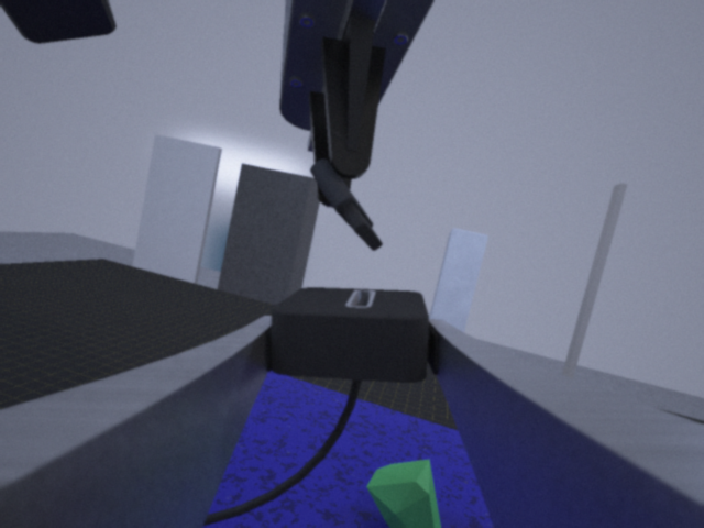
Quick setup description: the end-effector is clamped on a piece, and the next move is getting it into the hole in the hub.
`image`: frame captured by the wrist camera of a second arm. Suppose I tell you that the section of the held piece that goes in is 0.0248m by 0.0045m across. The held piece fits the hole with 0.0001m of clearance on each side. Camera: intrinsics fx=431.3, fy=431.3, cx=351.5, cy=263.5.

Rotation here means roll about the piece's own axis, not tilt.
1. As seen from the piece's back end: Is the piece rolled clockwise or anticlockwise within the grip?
Clockwise

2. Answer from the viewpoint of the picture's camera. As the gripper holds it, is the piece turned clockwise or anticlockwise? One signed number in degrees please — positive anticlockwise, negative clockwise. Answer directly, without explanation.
25

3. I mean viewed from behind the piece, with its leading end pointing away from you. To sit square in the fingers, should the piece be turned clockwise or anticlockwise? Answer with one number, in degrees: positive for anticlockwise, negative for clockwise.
25

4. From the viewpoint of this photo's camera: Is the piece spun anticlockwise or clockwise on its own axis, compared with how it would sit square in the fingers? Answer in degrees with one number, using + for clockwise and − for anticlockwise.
-25
